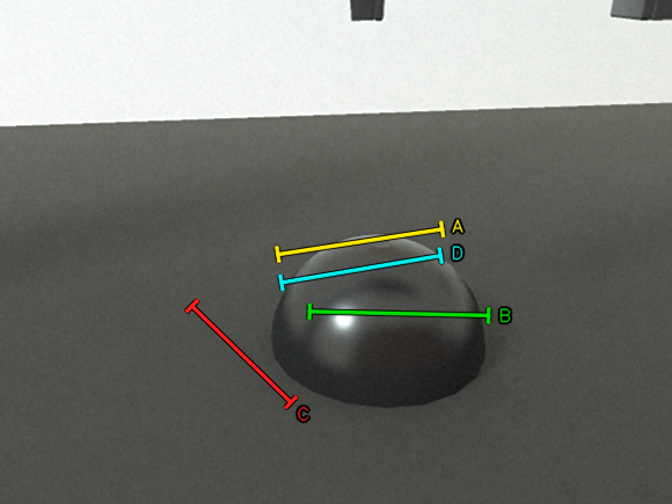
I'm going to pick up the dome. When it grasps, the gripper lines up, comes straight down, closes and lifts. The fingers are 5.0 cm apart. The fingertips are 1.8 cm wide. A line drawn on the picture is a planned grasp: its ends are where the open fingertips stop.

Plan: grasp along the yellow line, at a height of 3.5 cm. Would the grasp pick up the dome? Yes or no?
No
